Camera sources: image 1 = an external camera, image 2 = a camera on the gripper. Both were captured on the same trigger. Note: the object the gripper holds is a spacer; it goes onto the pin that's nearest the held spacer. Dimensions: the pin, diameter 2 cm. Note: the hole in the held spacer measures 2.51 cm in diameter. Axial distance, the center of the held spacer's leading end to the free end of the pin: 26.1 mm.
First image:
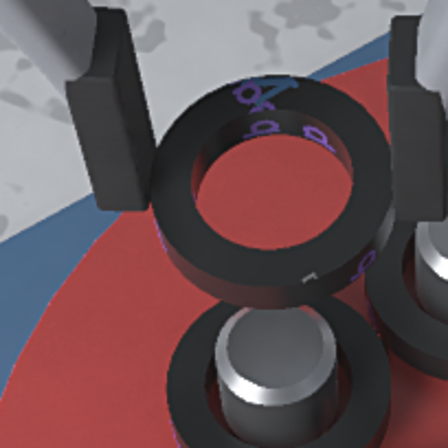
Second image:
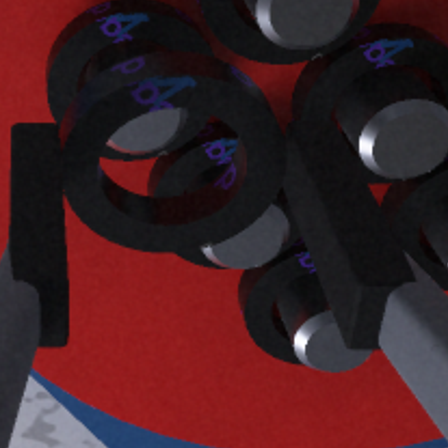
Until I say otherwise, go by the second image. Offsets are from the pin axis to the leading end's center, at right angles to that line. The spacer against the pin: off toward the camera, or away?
toward the camera

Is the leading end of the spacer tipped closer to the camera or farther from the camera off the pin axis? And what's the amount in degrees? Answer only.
Closer, 3°

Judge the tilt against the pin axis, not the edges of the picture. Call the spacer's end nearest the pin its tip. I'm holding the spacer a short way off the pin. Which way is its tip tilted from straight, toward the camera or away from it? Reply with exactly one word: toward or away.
toward

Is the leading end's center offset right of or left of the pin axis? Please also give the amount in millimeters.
Right, 3.4 mm

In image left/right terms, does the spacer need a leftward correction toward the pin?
Yes
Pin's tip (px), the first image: (275, 345)
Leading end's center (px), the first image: (275, 202)
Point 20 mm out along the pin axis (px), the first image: (268, 283)
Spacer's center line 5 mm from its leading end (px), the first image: (273, 186)
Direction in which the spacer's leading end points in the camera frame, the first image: [0.04, 0.54, 0.84]
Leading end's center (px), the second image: (165, 142)
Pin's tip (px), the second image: (140, 119)
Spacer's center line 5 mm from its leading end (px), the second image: (169, 159)
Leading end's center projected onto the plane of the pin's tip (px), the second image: (145, 72)
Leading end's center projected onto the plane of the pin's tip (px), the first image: (283, 287)
